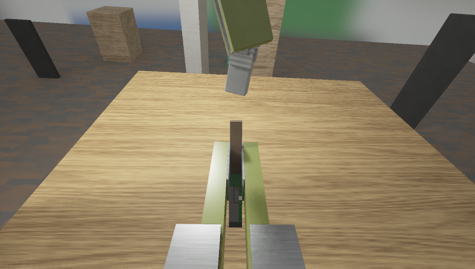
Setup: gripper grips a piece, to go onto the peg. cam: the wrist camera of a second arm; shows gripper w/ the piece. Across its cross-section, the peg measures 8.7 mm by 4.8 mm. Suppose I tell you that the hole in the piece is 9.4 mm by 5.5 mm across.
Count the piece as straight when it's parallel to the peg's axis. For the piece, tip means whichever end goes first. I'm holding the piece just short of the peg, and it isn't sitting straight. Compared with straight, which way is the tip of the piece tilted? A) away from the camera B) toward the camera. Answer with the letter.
A
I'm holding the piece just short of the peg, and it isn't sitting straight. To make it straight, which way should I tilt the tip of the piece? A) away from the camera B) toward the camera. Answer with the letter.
B
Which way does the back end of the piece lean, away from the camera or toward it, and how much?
Toward the camera, 7.8 degrees.
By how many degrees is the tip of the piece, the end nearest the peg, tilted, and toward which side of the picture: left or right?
10.2° to the left
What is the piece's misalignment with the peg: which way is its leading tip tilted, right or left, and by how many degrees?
Left, 10.2 degrees
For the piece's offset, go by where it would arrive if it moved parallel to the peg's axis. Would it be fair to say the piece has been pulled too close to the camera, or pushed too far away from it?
pulled
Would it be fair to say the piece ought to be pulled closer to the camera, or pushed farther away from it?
pushed
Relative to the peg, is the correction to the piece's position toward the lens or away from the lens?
Away from the lens
